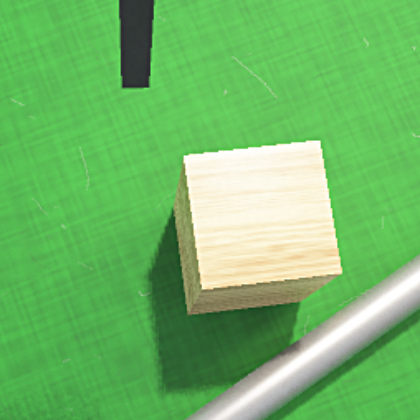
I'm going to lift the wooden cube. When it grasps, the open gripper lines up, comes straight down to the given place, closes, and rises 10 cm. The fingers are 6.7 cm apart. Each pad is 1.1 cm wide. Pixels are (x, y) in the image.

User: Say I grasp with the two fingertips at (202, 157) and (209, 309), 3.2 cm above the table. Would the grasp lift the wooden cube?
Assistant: Yes.
